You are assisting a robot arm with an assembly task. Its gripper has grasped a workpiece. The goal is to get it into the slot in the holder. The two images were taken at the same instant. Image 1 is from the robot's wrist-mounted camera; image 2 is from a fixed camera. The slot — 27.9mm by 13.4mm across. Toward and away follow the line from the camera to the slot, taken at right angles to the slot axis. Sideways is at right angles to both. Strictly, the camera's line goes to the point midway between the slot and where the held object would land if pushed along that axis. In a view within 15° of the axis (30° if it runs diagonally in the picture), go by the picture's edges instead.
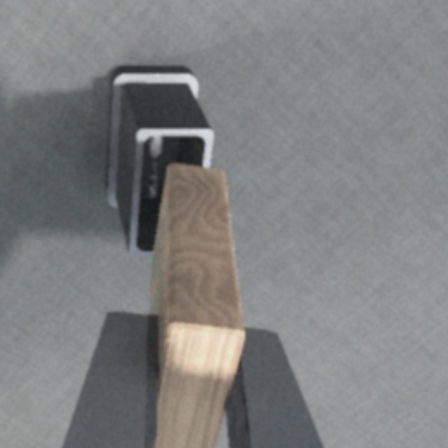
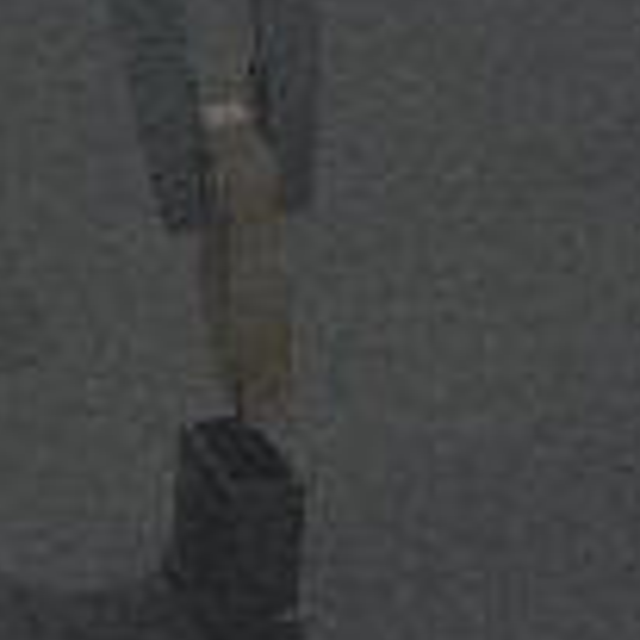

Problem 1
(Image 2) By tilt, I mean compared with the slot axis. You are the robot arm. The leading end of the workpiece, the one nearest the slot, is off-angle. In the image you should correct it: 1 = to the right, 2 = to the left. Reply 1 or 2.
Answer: 2

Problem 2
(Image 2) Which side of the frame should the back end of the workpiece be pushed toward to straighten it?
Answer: Right

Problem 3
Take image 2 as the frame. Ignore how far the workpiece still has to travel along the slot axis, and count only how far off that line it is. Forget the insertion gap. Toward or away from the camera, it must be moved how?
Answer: Toward the camera

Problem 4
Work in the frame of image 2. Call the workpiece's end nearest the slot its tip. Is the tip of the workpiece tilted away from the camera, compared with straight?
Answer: Yes

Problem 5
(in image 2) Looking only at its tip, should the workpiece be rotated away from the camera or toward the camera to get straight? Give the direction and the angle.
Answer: Toward the camera, 4°

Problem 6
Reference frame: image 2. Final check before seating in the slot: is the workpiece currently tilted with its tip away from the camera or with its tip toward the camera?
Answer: It is tilted with its tip 4° away from the camera.

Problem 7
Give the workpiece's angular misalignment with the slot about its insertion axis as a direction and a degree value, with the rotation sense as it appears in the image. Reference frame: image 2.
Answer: clockwise 4 deg

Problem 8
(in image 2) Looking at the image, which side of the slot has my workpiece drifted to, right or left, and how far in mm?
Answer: Right, 1.3 mm

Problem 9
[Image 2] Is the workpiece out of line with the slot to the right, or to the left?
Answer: right
